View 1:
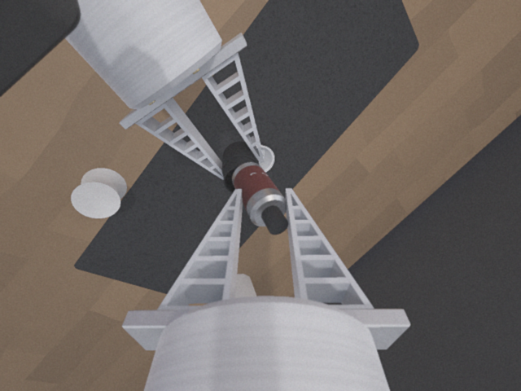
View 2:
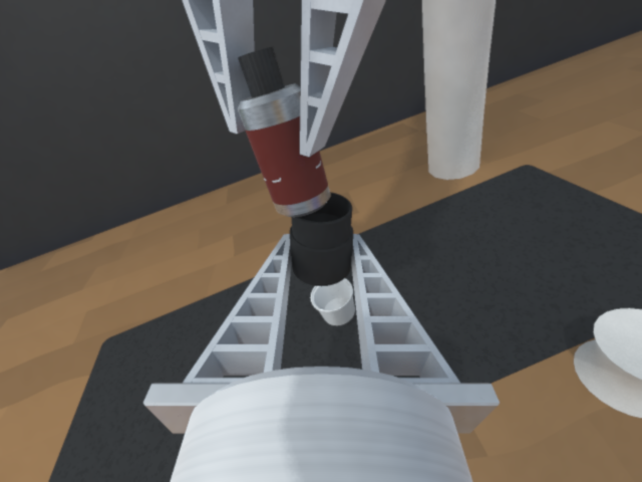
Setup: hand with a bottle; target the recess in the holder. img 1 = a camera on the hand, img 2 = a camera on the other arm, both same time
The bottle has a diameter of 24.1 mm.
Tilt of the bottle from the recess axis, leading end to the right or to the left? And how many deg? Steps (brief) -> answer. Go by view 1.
Leading end at x=247, y=175
50 mm back along its center line: x=274, y=219
If it were straight, that would be at x=251, y=225
The difference has a component of 23.3 px to the right
At about 1.75 px/mm, that's 23.3 / 1.75 = 13.3 mm
Its tail end leans asin(13.3 / 50) = 15° that way, so its leading end points to the left
=> left, 15°
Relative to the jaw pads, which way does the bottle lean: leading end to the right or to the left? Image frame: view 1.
left
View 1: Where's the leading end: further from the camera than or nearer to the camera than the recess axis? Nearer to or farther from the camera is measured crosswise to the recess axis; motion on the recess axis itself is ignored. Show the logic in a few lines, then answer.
View 1: leading end at x=247, y=175, recess at x=241, y=181
View 2: leading end at x=304, y=204, recess at x=321, y=205
Let g be the gap along the axis, d the offset away from view 1's camera, and s the offset to the right in view 1
s ≈ 4.6 mm
In view 1 it looks -3.9 mm out along the axis: 0.59 g + 0.81 d - 0.02 s = -3.9
In view 2 it looks 0.4 mm out along the axis: 0.85 g + 0.46 d + 0.25 s = 0.4
Solving: g = 2.7 mm, d = -6.7 mm
=> nearer
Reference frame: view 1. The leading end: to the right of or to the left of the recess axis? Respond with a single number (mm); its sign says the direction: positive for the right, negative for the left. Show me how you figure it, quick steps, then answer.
Leading end at x=247, y=175, recess at x=241, y=181
Gap along the axis ≈ 2.9 mm
Pushed straight in, it lands at x=247, y=173
Its miss has a component of 6.1 px to the right
Scale that way ≈ 1.33 px/mm
Offset = 6.1 / 1.33 = 4.6 mm
=> 4.6
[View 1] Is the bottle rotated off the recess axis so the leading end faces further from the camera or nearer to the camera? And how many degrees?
further, 2°
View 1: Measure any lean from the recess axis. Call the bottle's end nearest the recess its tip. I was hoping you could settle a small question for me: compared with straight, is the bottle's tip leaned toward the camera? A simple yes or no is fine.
No
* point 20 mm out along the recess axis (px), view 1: x=242, y=198
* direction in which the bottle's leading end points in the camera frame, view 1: [-0.35, -0.57, 0.74]
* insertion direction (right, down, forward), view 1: [-0.09, -0.64, 0.77]
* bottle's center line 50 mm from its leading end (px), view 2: x=262, y=73
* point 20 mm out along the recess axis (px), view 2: x=321, y=163
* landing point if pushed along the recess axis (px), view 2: x=304, y=210
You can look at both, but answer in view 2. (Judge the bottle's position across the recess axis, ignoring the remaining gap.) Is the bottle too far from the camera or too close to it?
Too close to the camera, by 3.5 mm.
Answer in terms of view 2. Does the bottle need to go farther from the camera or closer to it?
Farther from the camera, by 3.5 mm.
